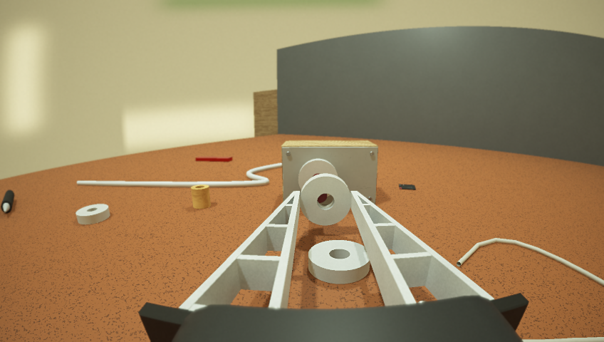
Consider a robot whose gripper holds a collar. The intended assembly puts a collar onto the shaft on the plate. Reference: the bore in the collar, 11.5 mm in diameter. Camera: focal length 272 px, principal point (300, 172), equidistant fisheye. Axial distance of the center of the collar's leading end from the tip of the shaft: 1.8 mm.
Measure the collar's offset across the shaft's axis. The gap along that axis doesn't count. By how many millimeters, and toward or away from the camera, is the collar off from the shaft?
1.3 mm away from the camera.
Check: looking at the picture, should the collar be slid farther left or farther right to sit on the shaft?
Farther left
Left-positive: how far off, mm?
-3.7 mm
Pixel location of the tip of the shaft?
(319, 195)
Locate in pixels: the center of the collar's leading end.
(325, 197)
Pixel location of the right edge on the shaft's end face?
(327, 194)
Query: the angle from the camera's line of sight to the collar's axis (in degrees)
18
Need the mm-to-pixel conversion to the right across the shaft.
1.4
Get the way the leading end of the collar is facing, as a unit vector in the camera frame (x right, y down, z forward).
[0.04, -0.21, 0.98]
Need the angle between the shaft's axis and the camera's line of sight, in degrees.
17
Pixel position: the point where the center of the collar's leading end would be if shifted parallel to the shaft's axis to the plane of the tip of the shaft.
(325, 196)
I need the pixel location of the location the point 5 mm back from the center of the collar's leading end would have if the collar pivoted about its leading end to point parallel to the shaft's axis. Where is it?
(325, 199)
